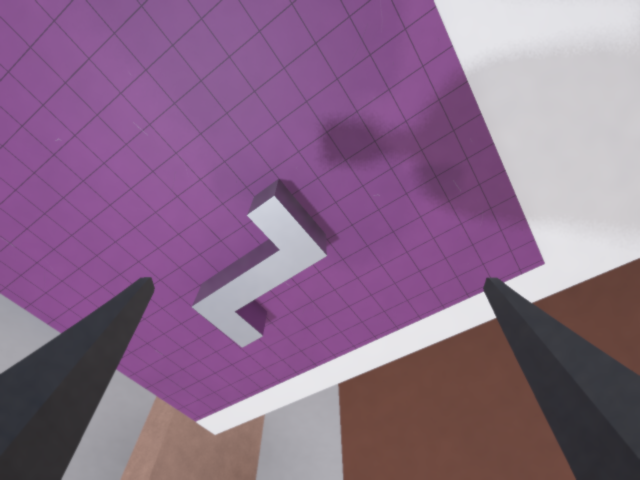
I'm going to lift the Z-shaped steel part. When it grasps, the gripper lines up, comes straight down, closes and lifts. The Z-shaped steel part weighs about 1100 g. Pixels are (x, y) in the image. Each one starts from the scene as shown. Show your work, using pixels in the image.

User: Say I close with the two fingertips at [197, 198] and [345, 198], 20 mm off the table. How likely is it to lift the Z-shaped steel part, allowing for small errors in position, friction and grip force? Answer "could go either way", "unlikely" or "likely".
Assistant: Way in: clear.
The fingers overlap it by 10 mm from their tips.
They meet a corner or a slope.
That's too steep for friction to hold.
Answer: unlikely

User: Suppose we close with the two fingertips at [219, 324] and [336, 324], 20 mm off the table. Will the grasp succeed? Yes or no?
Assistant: Way in: clear.
The fingers overlap it by 11 mm from their tips.
They meet a corner or a slope.
That's too steep for friction to hold.
Answer: No

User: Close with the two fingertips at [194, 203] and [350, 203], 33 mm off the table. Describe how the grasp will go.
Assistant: Way in: clear.
Between the pads: nothing. They close 3 mm short of it.
Answer: The fingers miss it, and close on air.

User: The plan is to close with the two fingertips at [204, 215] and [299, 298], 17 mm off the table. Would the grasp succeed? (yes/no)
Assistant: Way in: clear.
The fingers overlap it by 13 mm from their tips.
Width at the pads: 23 mm
Once gripped, the pads press on it head-on.
Weight: about 1100 g
Center of mass: [258, 270], 7 mm horizontally from the middle of where it's gripped
The pads can hold that.
Answer: yes

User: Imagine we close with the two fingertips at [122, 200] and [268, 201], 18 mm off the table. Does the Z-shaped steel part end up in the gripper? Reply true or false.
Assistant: Way in: a finger hits the Z-shaped steel part at [266, 206].
Answer: false
